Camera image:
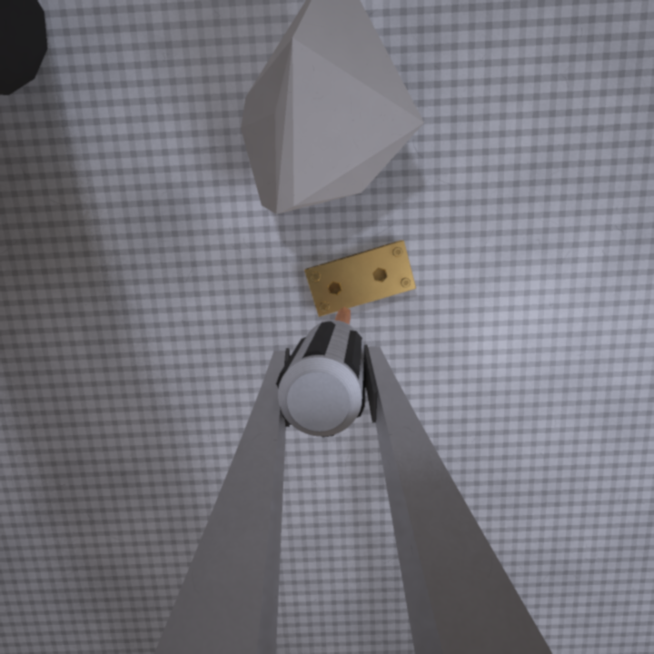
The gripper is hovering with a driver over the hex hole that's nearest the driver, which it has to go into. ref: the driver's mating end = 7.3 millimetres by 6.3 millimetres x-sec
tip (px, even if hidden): [344, 313]
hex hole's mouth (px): [334, 288]
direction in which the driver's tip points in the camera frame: [0.10, -0.22, 0.97]
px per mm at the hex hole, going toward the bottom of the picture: 1.7
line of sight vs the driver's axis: 11 degrees
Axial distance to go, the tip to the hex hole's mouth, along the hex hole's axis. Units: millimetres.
Unclear when looking along the axis: roughly 23 to 50 mm. A look from the side would help.
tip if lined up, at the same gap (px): [335, 298]
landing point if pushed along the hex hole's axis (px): [342, 301]
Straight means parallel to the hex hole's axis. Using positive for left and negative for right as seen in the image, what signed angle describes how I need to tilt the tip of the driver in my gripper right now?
5°
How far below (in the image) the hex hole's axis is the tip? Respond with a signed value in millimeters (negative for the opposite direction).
8
